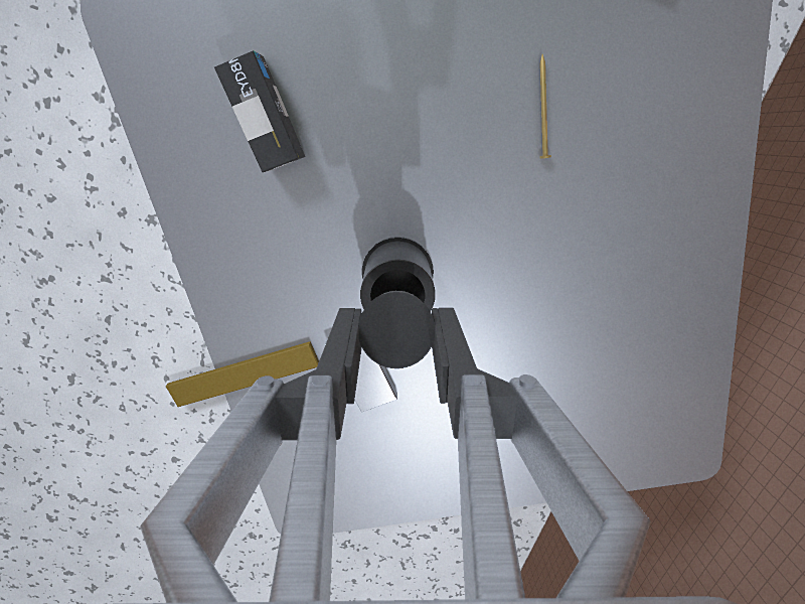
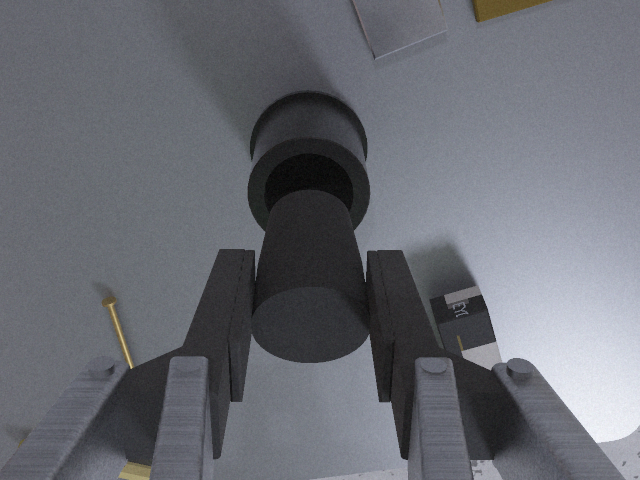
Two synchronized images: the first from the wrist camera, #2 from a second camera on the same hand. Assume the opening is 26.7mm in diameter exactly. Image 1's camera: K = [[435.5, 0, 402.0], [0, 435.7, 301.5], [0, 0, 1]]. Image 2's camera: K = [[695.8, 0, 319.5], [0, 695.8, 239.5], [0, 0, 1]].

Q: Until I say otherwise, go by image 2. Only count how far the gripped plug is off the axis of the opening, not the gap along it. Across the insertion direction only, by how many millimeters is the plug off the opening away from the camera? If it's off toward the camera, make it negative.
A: -2.3 mm
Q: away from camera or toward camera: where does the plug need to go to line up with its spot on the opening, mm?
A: away from camera, 2.3 mm
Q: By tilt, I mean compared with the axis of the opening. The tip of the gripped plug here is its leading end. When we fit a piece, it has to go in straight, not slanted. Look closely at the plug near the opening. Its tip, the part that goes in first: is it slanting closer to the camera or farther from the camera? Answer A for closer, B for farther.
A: A
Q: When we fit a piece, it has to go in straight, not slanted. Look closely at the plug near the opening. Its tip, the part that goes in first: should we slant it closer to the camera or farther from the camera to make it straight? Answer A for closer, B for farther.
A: B
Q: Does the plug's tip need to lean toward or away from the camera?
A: It needs to lean away from the camera.
